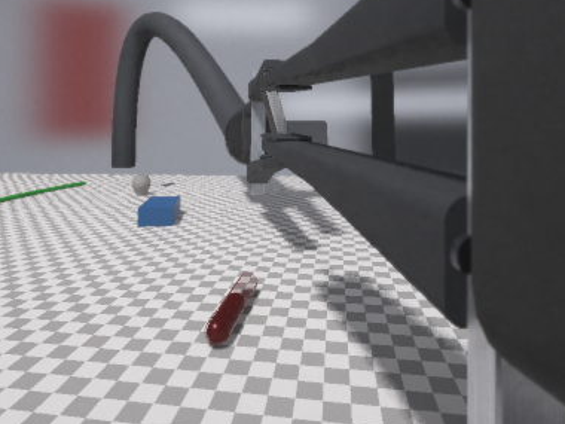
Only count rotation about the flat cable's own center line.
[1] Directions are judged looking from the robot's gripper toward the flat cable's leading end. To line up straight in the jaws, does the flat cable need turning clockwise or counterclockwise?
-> Clockwise

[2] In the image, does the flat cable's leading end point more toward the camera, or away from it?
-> Away
